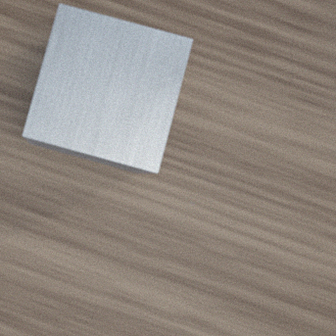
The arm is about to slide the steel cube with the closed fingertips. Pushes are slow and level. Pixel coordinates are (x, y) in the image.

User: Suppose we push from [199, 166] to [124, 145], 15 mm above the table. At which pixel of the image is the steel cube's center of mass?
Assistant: [102, 97]

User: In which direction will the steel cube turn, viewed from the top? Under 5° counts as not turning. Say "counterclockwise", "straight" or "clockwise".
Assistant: clockwise
